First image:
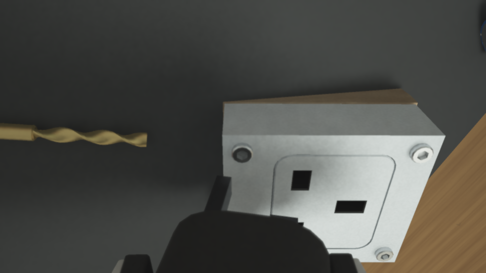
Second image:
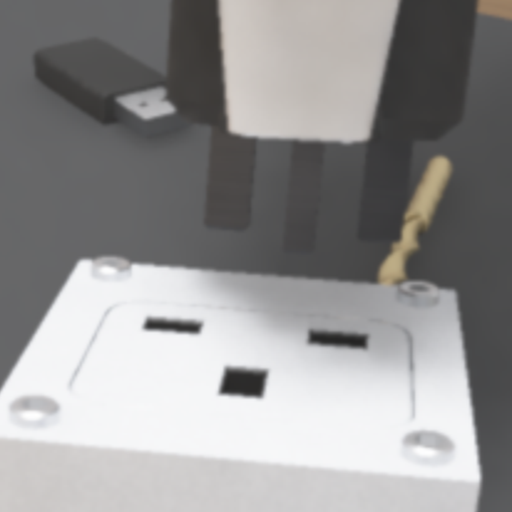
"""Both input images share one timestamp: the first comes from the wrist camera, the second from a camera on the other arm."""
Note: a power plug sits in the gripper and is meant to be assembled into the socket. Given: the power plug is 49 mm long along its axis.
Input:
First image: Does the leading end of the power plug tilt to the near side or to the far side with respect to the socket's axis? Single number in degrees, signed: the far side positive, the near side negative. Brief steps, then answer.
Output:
Leading end at (257, 216)
10 mm back along its center line: (252, 243)
If it were straight, that would be at (259, 244)
The difference has a component of 1.2 px to the near side
At about 2.54 px/mm, that's 1.2 / 2.54 = 0.5 mm
Its back end leans asin(0.5 / 10) = 3° that way, so its leading end points to the far side
Answer: 3

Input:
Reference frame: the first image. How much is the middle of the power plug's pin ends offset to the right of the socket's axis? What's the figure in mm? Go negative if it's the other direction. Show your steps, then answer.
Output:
Leading end at (257, 216), socket at (327, 206)
Gap along the axis ≈ 8.5 mm
Pushed straight in, it lands at (256, 196)
Its miss has a component of 67.5 px left
Scale that way ≈ 3.18 px/mm
Offset = 67.5 / 3.18 = 21.2 mm
Answer: -21.2

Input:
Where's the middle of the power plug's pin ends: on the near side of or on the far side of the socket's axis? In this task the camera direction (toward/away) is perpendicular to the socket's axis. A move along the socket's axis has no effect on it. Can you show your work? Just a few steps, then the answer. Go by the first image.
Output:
The first image: leading end at (257, 216), socket at (327, 206)
The second image: leading end at (300, 243), socket at (248, 358)
Let g be the gap along the axis, d the offset away from the first image's camera, and s the offset to the right in the first image
s ≈ -21.2 mm
In the first image it looks -2.2 mm out along the axis: 0.73 g + 0.68 d + 0.09 s = -2.2
In the second image it looks 5.9 mm across the axis (right is positive): -0.99 d + 0.17 s = 5.9
Solving: g = 8.5 mm, d = -9.6 mm
Answer: Near side

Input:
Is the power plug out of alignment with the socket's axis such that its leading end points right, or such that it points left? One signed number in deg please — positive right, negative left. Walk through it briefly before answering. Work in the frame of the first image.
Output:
Leading end at (257, 216)
10 mm back along its center line: (252, 243)
If it were straight, that would be at (259, 244)
The difference has a component of 6.4 px left
At about 3.73 px/mm, that's 6.4 / 3.73 = 1.7 mm
Its back end leans asin(1.7 / 10) = 10° that way, so its leading end points right
Answer: 10
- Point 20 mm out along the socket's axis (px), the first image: (343, 260)
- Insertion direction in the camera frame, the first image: [-0.01, -0.54, 0.84]
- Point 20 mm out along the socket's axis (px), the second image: (259, 205)
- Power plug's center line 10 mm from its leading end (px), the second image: (307, 169)
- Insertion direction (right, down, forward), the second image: [-0.04, 0.88, 0.47]
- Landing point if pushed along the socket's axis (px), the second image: (295, 301)

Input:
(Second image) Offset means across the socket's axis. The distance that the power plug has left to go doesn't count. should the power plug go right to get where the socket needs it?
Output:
no

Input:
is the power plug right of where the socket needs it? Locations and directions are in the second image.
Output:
yes
